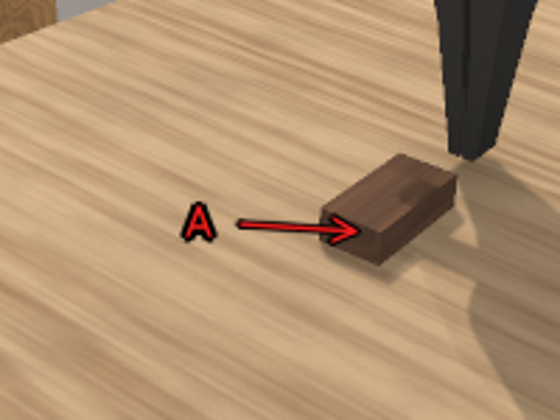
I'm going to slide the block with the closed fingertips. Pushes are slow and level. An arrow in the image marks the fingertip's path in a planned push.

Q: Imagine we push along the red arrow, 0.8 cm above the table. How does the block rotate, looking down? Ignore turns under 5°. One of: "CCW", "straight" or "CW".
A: CCW
